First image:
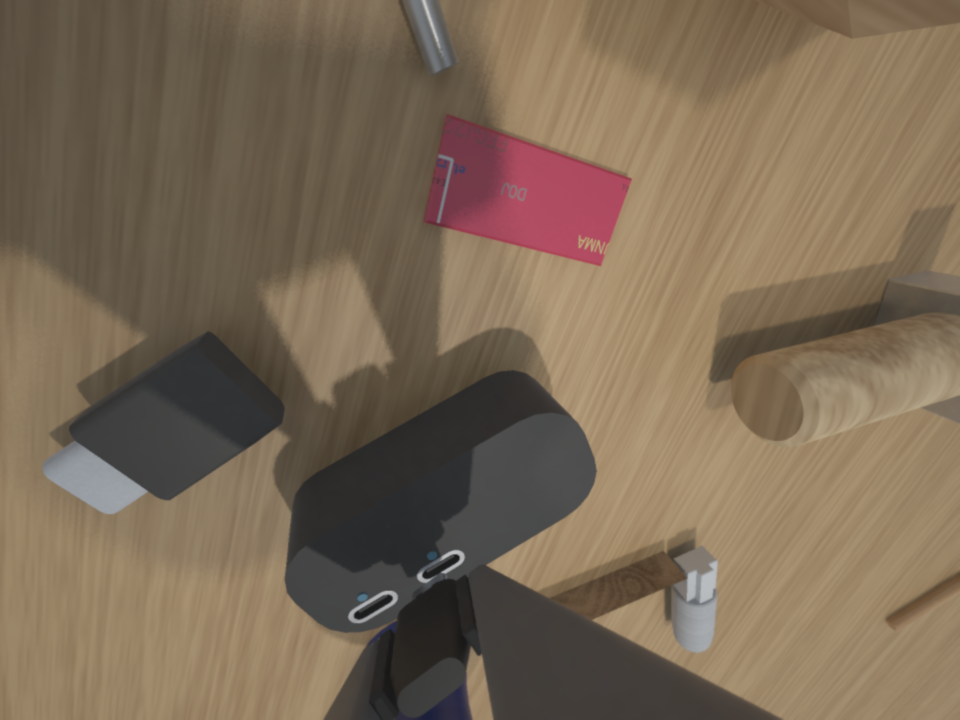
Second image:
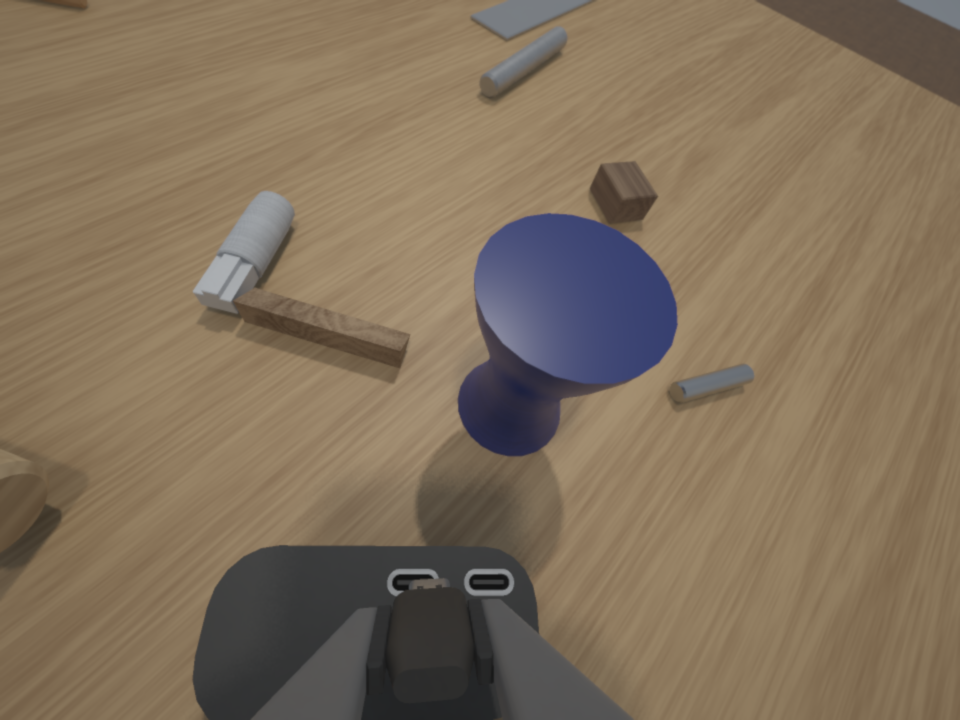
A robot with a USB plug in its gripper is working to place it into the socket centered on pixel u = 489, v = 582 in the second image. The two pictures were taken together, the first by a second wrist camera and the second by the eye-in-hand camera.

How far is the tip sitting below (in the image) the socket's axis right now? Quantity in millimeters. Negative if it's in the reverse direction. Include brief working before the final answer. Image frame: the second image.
Tip at [429, 584], socket at [489, 582]
Gap along the axis ≈ 3.4 mm
Pushed straight in, it lands at [428, 584]
Its miss has a component of 3.1 px down in the image
Scale that way ≈ 5.27 px/mm
Offset = 3.1 / 5.27 = 0.6 mm
=> 0.6
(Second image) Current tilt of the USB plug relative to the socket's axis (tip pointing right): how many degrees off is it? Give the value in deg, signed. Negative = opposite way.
1
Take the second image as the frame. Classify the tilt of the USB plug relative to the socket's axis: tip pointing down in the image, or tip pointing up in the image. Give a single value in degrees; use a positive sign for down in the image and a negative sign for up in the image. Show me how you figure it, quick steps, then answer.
Tip at [429, 584]
20 mm back along its center line: [430, 647]
If it were straight, that would be at [436, 582]
The difference has a component of 65.7 px down in the image
At about 7.2 px/mm, that's 65.7 / 7.2 = 9.1 mm
Its tail end leans asin(9.1 / 20) = 27° that way, so its tip points up in the image
=> -27
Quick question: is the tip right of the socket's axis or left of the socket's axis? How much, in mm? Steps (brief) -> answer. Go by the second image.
Tip at [429, 584], socket at [489, 582]
Gap along the axis ≈ 3.4 mm
Pushed straight in, it lands at [428, 584]
Its miss has a component of 60.7 px left
Scale that way ≈ 4.63 px/mm
Offset = 60.7 / 4.63 = 13.1 mm
=> 13.1 mm left
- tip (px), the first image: [430, 586]
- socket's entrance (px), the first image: [373, 606]
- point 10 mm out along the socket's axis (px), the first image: [378, 654]
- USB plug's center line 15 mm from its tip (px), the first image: [430, 631]
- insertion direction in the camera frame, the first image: [-0.29, -0.39, 0.87]
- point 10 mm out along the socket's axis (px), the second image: [498, 580]
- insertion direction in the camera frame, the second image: [-0.14, 0.47, 0.87]
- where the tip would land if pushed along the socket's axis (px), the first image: [426, 573]
